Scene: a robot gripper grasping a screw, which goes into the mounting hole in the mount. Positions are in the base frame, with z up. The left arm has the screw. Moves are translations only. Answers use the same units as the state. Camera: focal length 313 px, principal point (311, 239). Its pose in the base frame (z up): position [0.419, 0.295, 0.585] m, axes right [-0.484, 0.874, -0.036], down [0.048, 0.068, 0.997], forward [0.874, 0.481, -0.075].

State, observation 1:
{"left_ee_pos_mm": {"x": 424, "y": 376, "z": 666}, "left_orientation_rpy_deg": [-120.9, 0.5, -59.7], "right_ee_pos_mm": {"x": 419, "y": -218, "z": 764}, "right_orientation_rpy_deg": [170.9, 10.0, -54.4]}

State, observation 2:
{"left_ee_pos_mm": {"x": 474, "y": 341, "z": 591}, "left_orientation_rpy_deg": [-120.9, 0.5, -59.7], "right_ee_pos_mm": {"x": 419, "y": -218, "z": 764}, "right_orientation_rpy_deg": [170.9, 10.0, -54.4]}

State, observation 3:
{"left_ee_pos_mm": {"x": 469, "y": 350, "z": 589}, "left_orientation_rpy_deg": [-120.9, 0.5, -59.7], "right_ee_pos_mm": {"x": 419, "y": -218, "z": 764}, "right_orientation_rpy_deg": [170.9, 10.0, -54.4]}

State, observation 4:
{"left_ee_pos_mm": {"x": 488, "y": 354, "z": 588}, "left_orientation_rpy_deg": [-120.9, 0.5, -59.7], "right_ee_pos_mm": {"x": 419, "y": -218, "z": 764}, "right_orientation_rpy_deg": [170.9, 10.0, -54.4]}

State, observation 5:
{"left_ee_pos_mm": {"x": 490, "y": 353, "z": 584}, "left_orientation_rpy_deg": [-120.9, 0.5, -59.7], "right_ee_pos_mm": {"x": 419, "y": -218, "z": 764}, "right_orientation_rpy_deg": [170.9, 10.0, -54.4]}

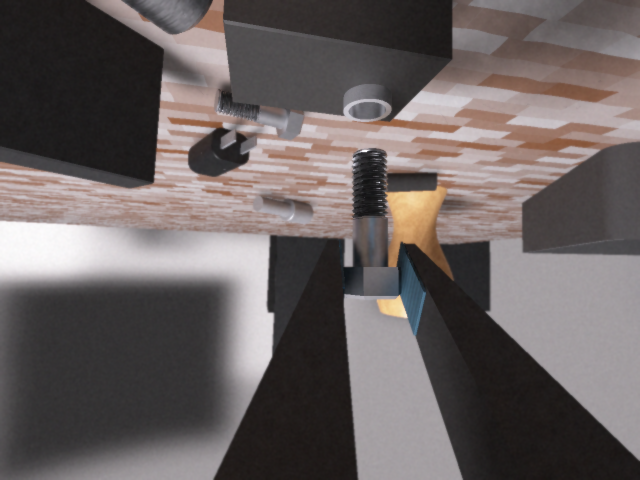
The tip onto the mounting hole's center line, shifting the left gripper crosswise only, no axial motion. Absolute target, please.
{"x": 494, "y": 355, "z": 584}
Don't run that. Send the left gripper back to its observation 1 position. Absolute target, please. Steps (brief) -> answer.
Now at {"x": 490, "y": 353, "z": 584}
Move by {"x": -66, "y": 23, "z": 82}
x: 490 - 66 = 424
y: 353 + 23 = 376
z: 584 + 82 = 666
Final answer: {"x": 424, "y": 376, "z": 666}
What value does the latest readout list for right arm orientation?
[170.9, 10.0, -54.4]
